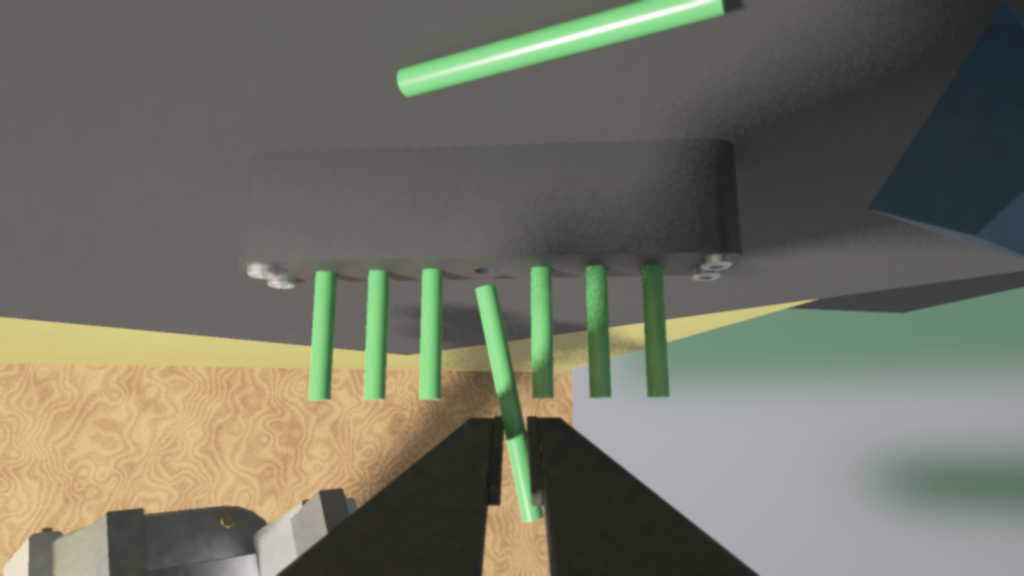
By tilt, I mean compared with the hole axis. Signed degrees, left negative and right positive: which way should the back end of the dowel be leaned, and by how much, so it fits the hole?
-12°

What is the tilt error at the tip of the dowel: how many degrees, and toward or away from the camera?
3° toward the camera

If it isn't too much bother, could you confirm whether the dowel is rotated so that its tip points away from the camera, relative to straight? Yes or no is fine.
No

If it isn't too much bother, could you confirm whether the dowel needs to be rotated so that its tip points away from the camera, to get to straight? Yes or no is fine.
Yes

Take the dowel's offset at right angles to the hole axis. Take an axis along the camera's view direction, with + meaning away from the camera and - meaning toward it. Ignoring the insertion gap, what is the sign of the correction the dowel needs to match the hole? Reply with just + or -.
-
